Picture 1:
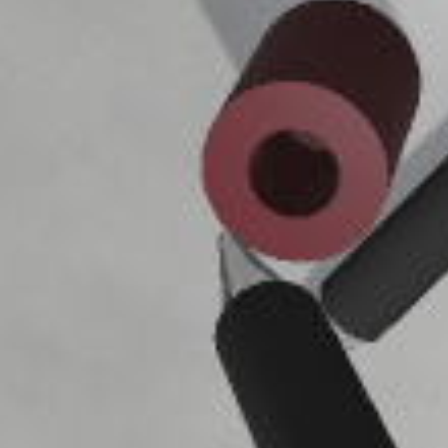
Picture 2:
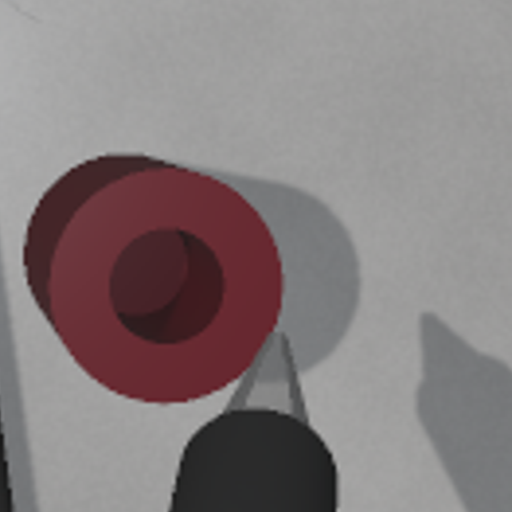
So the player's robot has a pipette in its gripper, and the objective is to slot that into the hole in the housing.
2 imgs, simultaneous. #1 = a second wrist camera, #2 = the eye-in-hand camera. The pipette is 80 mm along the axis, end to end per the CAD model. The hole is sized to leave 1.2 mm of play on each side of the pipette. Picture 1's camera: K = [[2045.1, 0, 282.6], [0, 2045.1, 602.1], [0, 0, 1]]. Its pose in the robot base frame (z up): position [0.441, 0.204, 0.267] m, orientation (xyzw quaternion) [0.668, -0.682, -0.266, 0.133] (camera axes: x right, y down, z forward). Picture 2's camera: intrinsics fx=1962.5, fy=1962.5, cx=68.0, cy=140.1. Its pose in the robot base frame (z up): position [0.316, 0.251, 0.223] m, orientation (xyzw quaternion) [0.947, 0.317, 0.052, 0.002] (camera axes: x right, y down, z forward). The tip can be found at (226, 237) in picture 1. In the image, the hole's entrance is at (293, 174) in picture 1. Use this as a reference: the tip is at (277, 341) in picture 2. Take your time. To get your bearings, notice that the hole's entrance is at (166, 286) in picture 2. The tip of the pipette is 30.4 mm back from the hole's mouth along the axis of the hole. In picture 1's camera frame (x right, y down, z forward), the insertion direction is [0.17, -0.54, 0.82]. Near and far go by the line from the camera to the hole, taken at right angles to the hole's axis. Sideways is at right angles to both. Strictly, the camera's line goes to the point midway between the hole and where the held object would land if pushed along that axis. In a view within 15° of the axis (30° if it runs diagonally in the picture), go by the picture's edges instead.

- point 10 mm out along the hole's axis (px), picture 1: (279, 205)
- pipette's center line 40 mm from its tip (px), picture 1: (305, 407)
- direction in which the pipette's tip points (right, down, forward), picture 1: [-0.21, -0.54, 0.82]
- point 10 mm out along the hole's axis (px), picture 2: (182, 298)
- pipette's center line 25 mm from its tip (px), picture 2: (257, 486)
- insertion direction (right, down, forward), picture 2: [-0.10, -0.04, 0.99]
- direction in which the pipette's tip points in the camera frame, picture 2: [0.16, -0.32, 0.94]
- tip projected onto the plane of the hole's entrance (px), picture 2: (214, 298)
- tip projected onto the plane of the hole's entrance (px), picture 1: (275, 138)
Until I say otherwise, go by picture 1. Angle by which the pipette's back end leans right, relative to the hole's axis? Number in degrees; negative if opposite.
20.0
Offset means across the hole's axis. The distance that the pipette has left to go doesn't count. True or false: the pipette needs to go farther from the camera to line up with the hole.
True
